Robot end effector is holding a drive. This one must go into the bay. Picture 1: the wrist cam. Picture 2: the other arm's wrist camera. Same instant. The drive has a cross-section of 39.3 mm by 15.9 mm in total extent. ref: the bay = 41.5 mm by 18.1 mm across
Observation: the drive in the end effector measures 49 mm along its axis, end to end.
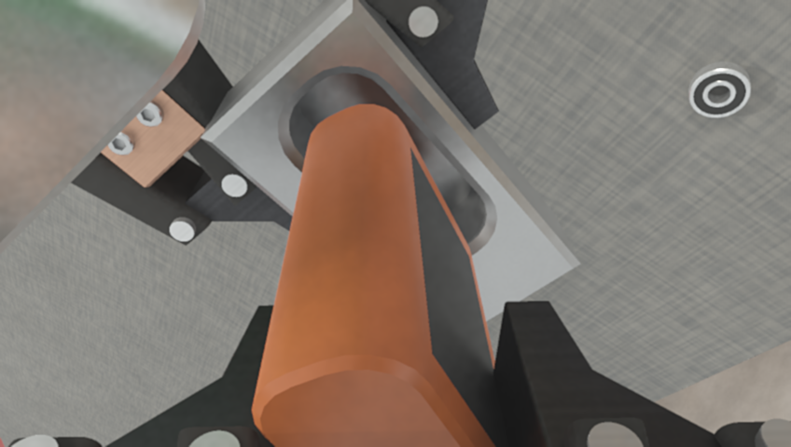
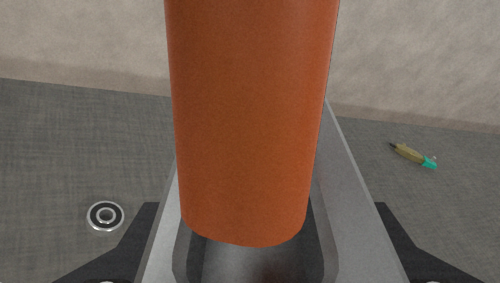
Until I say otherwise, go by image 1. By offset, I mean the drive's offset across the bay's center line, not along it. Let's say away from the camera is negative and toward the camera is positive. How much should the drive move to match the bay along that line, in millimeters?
+2.4 mm
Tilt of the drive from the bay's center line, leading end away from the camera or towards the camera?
towards
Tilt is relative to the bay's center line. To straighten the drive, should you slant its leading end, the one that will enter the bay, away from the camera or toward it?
away
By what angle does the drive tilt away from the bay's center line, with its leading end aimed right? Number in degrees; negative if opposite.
1.4
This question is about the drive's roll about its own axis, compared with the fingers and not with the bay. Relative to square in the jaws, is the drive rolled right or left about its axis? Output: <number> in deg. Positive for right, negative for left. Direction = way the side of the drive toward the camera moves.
-26.4
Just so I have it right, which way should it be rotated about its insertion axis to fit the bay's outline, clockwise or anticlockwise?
Anticlockwise
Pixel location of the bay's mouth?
[394, 180]
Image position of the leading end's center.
[395, 206]
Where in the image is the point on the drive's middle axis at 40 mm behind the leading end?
[406, 409]
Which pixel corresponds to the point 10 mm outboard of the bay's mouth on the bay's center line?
[397, 211]
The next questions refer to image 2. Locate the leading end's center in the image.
[263, 157]
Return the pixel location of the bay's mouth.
[254, 187]
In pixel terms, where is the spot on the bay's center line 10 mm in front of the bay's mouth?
[254, 133]
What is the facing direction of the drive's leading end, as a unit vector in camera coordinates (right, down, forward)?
[-0.04, 0.86, 0.51]
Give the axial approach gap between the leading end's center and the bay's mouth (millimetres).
4.6 mm
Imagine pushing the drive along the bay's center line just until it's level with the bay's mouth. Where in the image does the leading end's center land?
[263, 180]
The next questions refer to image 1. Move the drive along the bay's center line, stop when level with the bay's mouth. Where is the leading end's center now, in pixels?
[394, 193]
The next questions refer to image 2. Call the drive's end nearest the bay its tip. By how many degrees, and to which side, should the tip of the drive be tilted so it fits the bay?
2.2° to the right
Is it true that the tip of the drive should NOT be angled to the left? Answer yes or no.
yes
